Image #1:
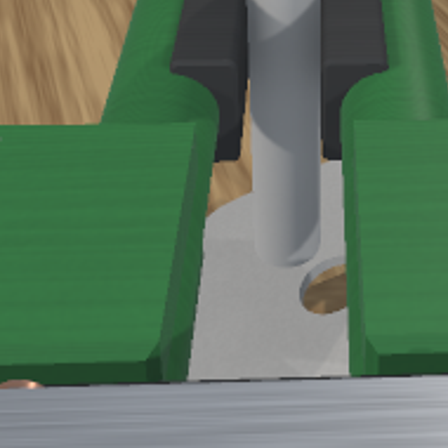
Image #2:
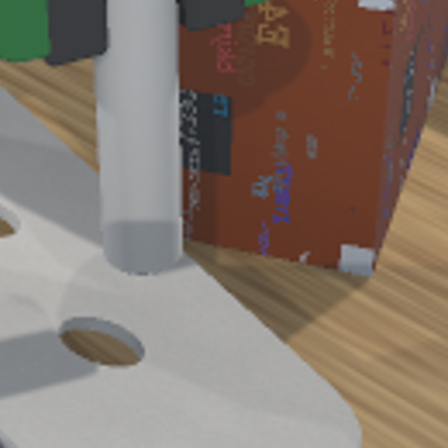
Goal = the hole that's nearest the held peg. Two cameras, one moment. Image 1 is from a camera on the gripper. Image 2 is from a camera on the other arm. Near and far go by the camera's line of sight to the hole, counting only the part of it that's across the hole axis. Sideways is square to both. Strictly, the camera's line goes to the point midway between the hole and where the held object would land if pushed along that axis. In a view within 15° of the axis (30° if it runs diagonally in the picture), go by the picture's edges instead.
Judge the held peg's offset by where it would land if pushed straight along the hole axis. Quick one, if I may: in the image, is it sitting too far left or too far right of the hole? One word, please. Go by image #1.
left
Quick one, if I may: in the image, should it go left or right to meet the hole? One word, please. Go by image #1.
right
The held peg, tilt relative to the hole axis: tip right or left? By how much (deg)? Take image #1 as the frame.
Left, 18°
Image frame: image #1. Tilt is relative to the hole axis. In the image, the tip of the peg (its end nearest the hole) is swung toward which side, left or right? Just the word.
left
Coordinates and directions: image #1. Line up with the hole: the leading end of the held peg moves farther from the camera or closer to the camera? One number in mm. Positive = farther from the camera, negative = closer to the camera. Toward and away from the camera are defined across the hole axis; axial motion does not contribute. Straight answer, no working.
0.7
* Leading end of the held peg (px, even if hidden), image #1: (287, 246)
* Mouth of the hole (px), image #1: (332, 284)
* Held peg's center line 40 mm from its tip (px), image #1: (284, 20)
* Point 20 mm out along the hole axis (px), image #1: (289, 189)
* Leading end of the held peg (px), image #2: (143, 255)
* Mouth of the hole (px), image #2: (101, 341)
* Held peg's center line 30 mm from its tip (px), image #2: (135, 42)
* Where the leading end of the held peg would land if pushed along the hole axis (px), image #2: (118, 332)
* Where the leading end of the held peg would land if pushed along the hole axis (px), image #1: (312, 299)
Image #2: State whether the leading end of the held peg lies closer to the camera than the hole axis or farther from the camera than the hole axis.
Farther
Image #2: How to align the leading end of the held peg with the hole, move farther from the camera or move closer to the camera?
Closer
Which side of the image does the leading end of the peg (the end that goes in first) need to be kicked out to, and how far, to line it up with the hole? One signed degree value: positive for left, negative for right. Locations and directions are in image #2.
16°
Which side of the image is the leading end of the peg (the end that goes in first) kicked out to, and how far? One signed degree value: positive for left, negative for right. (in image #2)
-16°
